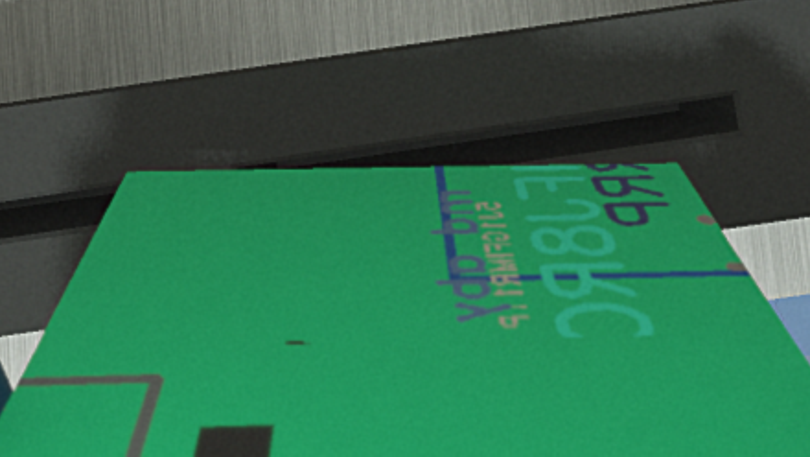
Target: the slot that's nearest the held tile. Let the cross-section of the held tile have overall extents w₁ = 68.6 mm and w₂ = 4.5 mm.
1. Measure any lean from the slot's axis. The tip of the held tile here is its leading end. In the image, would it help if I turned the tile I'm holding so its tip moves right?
Yes
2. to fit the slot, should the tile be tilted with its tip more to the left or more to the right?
right
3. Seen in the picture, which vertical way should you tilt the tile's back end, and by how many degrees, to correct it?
Up, 17.7°
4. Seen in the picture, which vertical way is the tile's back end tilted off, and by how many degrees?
Down, 17.7°
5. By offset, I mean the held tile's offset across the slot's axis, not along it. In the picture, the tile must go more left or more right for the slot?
More right
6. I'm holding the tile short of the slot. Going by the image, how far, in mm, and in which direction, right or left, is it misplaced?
11.0 mm, left
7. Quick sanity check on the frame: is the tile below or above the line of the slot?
Below
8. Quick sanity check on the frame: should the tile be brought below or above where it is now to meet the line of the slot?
Above
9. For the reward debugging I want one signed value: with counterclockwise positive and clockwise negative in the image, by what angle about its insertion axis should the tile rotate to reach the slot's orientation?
8.2°
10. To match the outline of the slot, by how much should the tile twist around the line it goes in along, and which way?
Anticlockwise, 8.2°.
